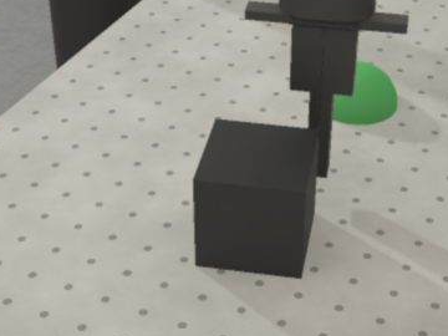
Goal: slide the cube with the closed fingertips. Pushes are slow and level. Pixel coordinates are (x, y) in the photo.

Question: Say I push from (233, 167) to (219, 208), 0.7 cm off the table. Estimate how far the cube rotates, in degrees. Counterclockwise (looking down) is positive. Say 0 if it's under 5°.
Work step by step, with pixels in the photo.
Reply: In the photo, it goes mostly down.
The center of mass is at (257, 197). Projected to the push's height, it's at (257, 229).
The push's line passes left of the center of mass.
Pushing down, left of the center of mass, turns it counterclockwise.
Answer: 14
